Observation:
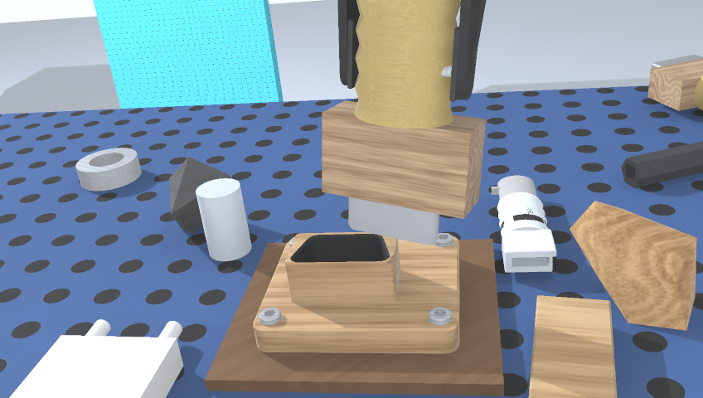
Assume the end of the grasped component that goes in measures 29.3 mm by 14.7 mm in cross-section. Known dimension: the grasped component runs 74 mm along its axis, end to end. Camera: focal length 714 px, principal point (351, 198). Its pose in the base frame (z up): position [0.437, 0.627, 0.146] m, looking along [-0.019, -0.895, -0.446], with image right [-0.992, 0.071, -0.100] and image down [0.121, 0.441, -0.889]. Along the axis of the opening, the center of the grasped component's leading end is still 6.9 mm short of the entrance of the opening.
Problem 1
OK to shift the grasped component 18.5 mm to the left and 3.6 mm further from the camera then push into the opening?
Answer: Not yet. Tilt the grasped component's top 7° to the left and 4° nearer to the camera, pivoting on its bottom. Turn it 17° anticlockwise, as seen from its top. Then make that move, and guide it straight in.
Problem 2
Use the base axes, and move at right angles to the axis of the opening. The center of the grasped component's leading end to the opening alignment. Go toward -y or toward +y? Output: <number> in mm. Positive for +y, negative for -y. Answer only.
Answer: -4.4
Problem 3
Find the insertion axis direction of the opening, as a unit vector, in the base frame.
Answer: [0.00, 0.00, -1.00]
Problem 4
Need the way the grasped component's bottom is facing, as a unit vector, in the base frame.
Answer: [0.12, 0.07, -0.99]
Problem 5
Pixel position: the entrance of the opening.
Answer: (342, 247)
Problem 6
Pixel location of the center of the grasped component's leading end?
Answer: (398, 228)
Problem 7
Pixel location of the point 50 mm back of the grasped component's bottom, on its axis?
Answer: (405, 71)
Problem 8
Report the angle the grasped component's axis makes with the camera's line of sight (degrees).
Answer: 65°
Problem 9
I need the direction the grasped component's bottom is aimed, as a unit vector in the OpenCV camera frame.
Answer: [-0.01, 0.93, 0.38]
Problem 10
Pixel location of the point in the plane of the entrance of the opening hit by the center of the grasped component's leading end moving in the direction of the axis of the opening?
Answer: (399, 247)
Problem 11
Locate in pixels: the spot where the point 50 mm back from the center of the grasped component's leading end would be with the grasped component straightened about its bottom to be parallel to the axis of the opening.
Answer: (385, 76)
